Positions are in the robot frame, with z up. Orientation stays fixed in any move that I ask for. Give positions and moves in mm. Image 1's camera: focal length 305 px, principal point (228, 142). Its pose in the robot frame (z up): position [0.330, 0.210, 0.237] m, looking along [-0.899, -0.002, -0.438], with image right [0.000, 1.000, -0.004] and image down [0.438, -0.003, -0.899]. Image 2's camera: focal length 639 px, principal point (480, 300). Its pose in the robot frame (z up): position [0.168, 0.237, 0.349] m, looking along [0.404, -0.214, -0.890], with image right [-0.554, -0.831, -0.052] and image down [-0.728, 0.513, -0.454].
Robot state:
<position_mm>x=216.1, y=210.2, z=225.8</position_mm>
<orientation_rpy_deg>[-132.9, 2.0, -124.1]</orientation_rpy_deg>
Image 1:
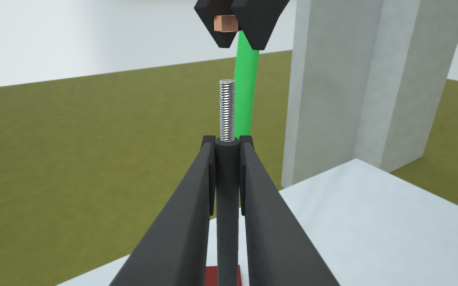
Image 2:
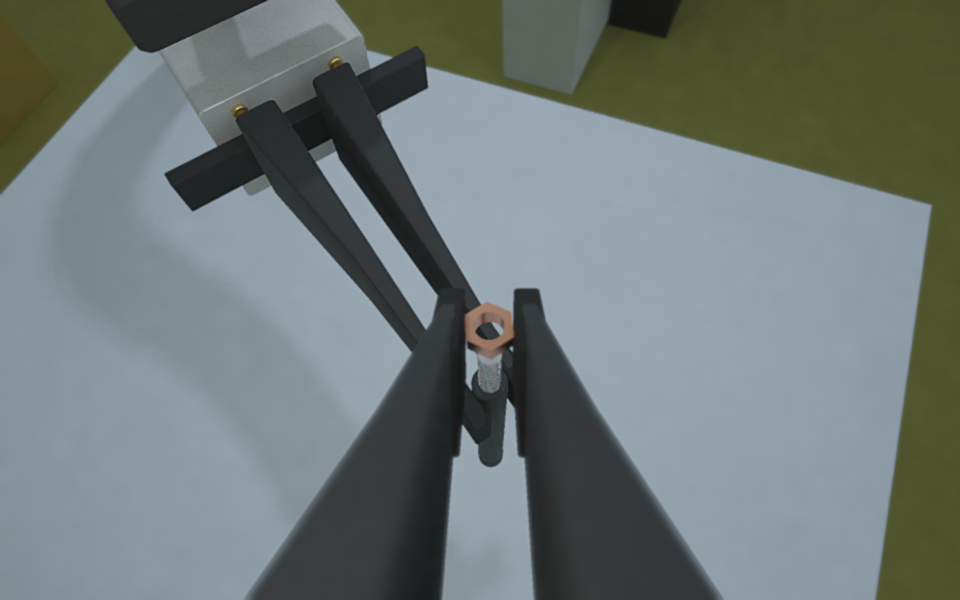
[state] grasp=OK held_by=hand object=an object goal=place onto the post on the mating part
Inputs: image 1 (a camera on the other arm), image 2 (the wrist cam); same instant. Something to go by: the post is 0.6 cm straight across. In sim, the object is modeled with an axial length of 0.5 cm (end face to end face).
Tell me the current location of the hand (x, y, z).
x=216.1, y=210.2, z=225.8
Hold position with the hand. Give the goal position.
x=216.1, y=210.2, z=225.8
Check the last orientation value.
[-132.9, 2.0, -124.1]
